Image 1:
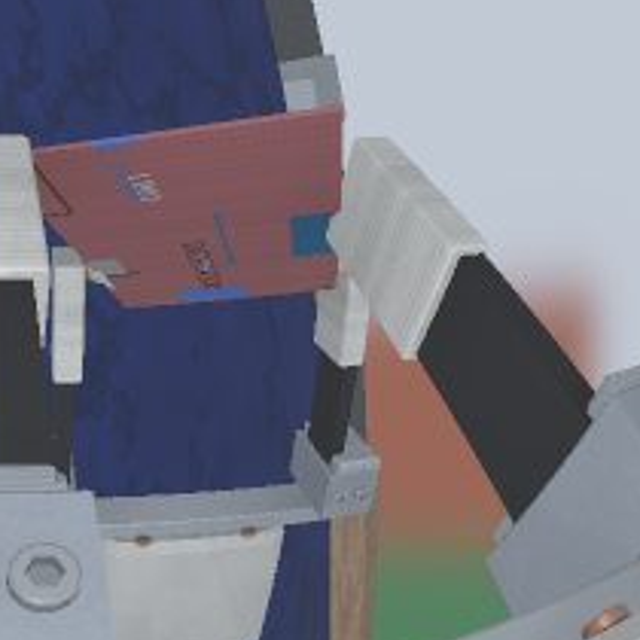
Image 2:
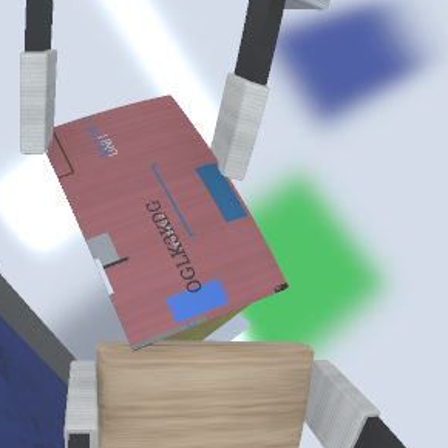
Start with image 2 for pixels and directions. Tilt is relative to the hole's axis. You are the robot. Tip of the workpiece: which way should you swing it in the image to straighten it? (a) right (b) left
b

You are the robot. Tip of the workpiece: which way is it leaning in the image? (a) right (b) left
a

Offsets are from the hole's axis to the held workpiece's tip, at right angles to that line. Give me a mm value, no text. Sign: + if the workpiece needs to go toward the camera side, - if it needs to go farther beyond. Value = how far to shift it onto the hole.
-8.5

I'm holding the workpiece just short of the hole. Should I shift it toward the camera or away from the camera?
I should shift it away from the camera.

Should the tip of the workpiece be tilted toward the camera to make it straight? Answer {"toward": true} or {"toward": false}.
{"toward": false}

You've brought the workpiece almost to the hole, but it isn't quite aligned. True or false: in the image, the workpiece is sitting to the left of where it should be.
False

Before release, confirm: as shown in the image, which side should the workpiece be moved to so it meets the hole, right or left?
Left
